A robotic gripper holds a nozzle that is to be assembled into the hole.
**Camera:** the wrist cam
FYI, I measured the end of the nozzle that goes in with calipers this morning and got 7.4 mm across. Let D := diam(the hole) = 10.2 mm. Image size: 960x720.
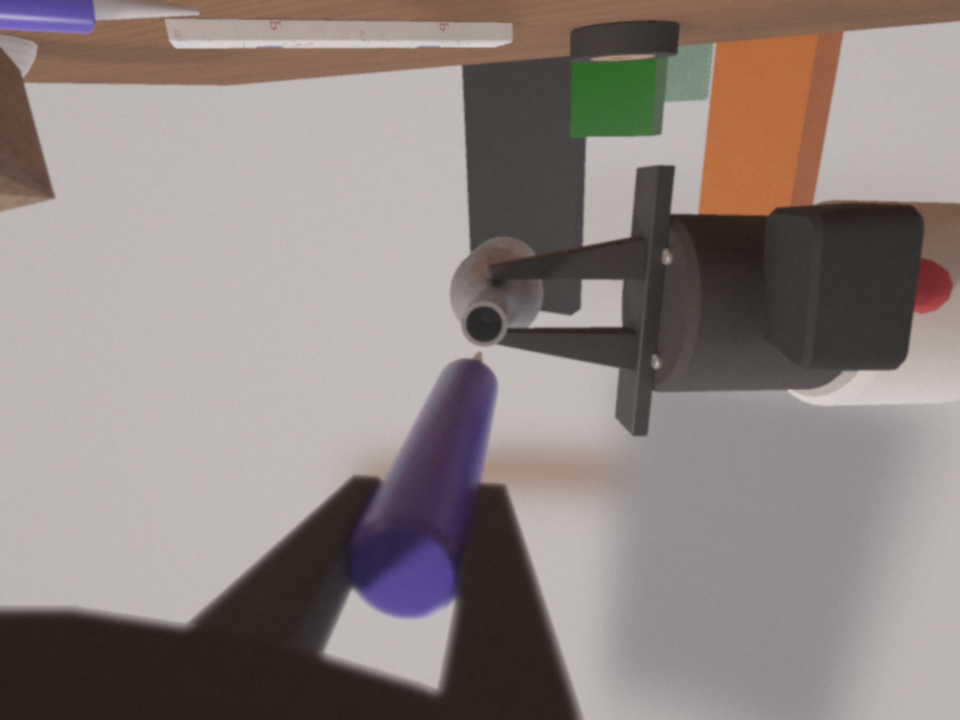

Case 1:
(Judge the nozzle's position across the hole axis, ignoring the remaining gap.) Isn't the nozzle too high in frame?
No
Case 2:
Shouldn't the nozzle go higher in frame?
Yes
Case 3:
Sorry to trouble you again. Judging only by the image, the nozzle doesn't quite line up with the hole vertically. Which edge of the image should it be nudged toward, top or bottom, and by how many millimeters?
Top, 5.4 mm
